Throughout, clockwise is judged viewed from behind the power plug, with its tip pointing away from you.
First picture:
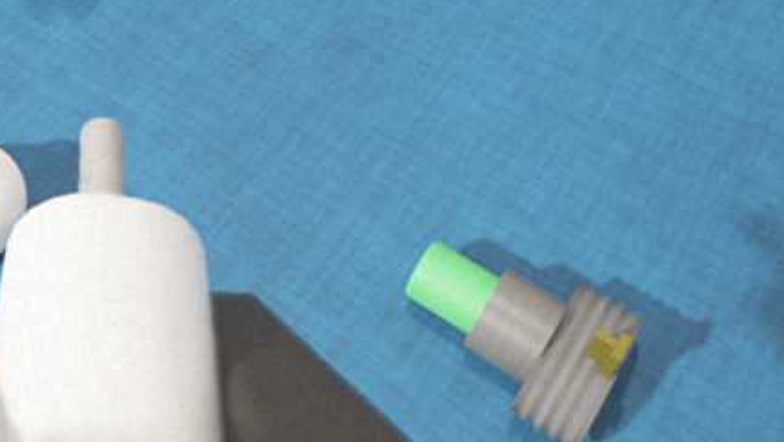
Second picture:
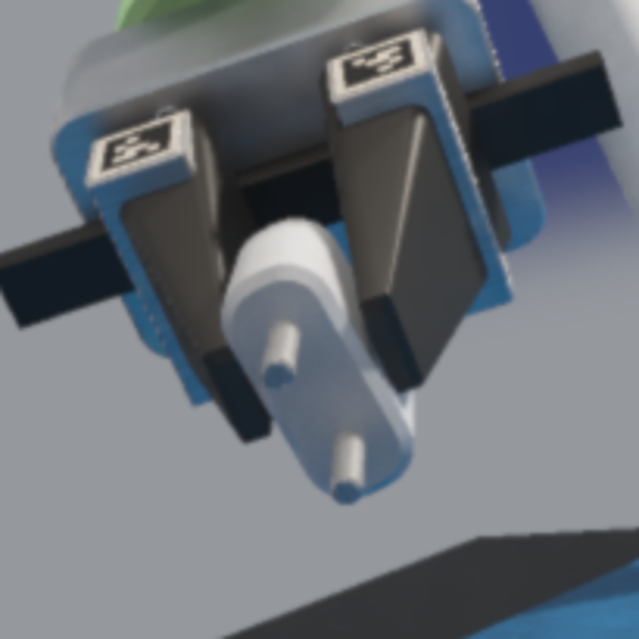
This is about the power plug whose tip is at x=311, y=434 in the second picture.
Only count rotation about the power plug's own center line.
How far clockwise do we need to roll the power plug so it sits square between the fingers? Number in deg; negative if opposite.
-9

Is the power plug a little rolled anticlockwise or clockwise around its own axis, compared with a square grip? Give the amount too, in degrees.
clockwise, 9°
